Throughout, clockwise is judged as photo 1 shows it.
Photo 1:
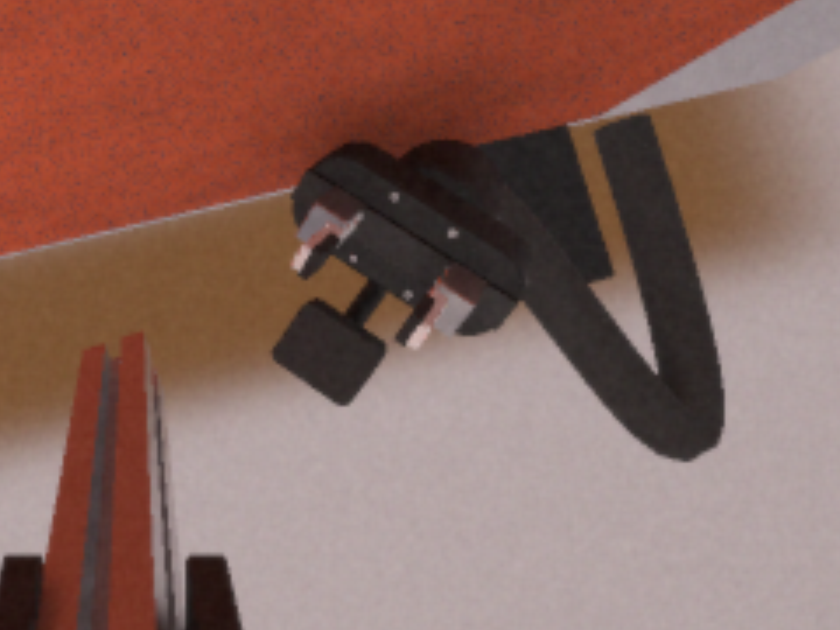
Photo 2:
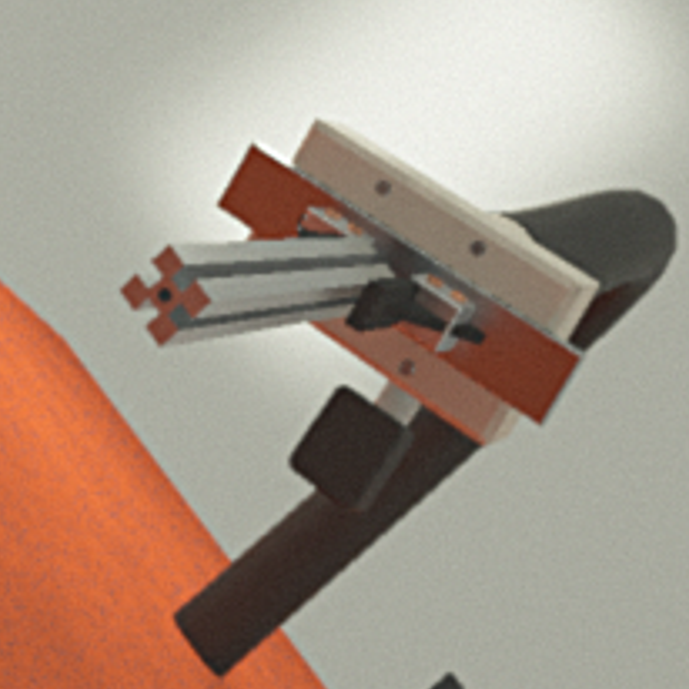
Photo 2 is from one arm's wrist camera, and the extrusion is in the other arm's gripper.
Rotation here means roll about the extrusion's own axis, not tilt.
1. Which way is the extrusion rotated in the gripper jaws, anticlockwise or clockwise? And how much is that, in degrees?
Anticlockwise, 18.8 degrees

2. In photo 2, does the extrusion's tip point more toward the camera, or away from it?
Toward

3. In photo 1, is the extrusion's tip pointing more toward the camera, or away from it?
Away

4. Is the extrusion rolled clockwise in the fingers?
No
